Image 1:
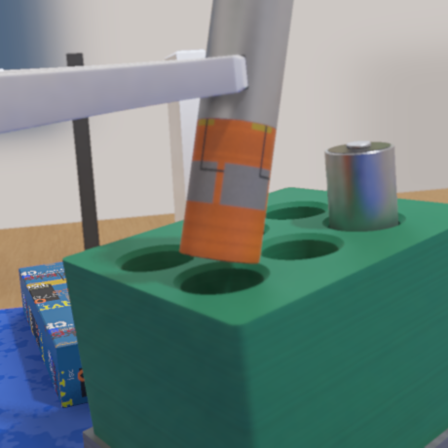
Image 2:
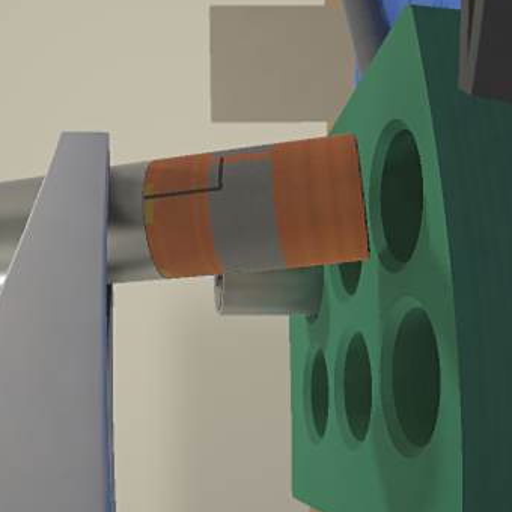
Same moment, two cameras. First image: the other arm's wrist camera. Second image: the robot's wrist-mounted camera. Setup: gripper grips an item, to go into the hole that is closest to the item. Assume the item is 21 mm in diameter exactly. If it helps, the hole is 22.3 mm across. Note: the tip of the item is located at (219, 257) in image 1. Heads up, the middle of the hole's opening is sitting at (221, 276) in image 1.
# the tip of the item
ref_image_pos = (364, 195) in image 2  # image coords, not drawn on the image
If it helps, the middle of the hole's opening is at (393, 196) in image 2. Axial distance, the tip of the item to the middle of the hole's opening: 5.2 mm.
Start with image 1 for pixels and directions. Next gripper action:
Tilt the item's rear end 14 degrees left and 14 degrees to the near side, pivoting on its tip. Then push it straight in.
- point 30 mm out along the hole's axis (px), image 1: (207, 164)
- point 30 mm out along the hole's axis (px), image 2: (214, 193)
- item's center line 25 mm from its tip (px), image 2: (217, 213)
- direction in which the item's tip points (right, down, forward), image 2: [0.95, -0.12, -0.28]
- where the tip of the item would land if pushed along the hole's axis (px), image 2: (393, 196)
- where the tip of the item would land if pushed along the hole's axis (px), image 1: (221, 276)
